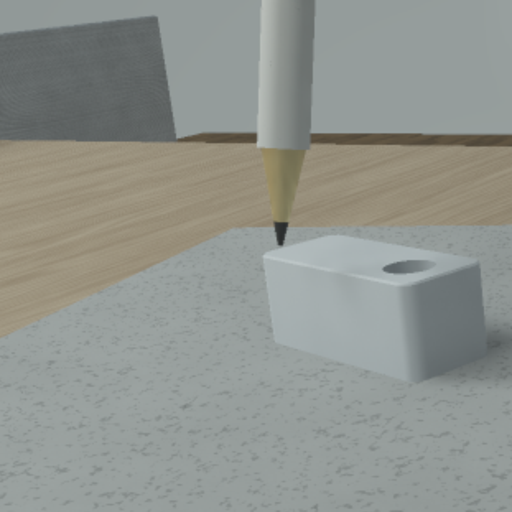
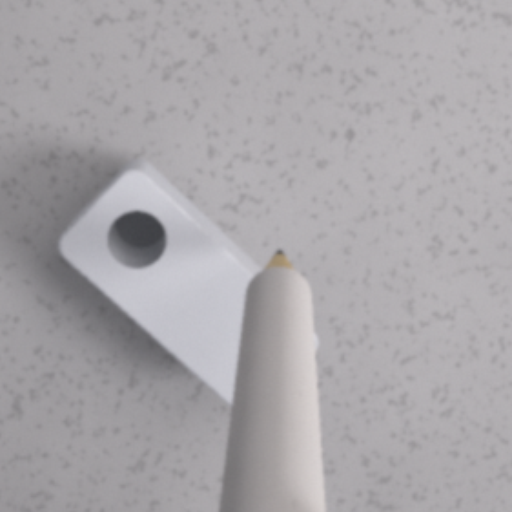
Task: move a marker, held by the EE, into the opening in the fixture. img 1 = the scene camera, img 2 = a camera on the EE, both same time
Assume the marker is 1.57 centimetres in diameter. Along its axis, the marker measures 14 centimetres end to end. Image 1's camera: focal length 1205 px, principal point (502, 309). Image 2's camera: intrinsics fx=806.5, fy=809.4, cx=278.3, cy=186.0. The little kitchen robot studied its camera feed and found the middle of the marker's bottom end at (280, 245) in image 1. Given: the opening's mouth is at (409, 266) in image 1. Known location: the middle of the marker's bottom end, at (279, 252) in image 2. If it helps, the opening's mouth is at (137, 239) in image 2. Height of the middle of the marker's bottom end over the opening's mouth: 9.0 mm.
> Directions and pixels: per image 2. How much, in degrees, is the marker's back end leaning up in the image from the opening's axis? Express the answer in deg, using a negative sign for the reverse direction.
-9
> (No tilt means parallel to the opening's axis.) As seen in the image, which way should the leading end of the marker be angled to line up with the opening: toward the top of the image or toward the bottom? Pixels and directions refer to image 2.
bottom
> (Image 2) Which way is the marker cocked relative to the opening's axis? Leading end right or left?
right
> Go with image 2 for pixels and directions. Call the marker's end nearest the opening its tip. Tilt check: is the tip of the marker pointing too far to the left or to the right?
right
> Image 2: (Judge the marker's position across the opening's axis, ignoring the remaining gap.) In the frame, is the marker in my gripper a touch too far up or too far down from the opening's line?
down
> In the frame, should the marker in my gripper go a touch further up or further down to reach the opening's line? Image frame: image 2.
up
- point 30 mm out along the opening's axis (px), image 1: (399, 168)
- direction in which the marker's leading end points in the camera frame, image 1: [-0.06, 0.99, 0.14]
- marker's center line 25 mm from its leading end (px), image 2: (278, 289)
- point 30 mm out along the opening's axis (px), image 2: (131, 265)
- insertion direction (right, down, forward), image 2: [-0.12, -0.14, 0.98]
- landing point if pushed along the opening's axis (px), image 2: (275, 245)
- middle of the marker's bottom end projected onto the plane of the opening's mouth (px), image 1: (284, 273)
